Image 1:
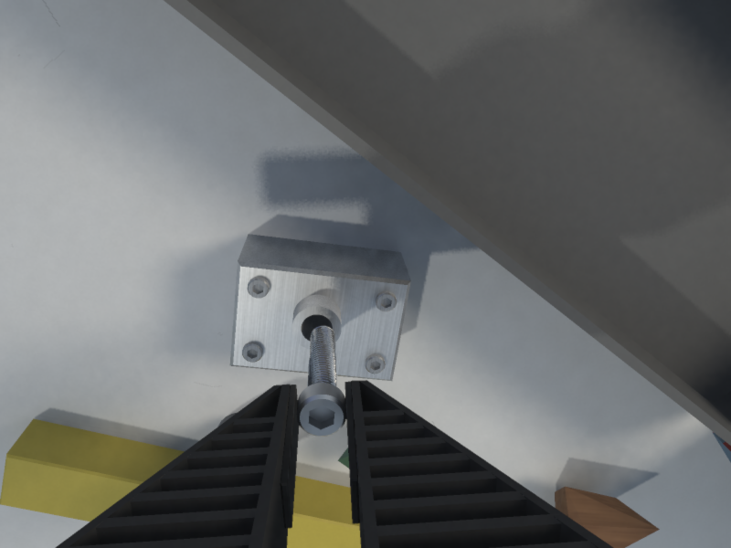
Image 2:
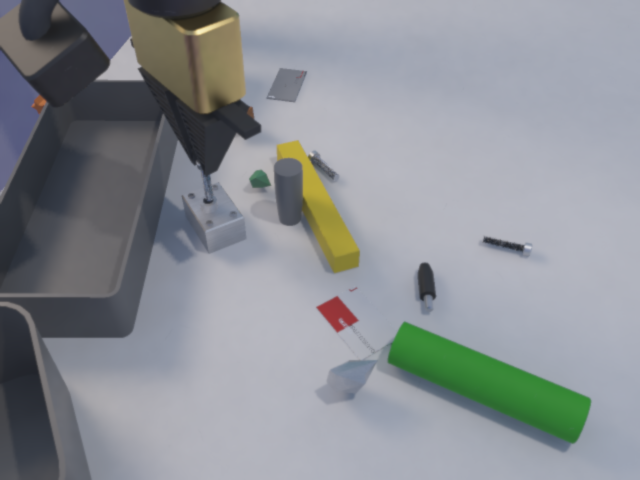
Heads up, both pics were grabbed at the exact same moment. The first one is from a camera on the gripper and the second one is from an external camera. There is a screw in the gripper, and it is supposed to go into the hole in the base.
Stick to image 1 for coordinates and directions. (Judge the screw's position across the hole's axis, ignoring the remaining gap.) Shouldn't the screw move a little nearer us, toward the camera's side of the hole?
Yes
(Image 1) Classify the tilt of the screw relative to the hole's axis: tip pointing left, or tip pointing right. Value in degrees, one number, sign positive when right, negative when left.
+0.2
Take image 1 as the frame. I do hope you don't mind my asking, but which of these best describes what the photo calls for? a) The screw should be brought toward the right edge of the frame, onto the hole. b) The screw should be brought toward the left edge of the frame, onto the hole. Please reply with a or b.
b
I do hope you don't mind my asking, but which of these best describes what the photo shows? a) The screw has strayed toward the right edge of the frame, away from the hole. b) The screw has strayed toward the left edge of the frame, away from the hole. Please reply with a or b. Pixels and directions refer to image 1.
a
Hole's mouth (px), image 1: [316, 328]
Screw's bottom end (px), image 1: [322, 336]
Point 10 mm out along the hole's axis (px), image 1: [316, 349]
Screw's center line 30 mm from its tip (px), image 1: [321, 408]
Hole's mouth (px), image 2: [208, 200]
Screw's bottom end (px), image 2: [209, 197]
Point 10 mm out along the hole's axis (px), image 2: [206, 189]
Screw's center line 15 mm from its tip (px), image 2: [206, 181]
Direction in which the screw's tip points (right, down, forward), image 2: [0.00, 0.68, 0.73]
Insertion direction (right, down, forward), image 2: [-0.01, 0.69, 0.73]
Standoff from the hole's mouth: 0.2 mm
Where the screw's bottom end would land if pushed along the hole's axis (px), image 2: [209, 198]
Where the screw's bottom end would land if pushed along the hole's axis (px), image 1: [322, 335]
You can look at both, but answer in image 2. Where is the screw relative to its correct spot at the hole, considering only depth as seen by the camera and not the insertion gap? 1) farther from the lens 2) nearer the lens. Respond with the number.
1
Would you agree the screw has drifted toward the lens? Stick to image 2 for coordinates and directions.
No
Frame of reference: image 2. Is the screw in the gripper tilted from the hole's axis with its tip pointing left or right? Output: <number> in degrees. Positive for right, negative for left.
+0.4
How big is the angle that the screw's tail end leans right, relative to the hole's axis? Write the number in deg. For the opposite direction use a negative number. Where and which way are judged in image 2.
-0.4
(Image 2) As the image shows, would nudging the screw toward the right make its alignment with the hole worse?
Yes
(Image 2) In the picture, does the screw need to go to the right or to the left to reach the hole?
It needs to go to the left.
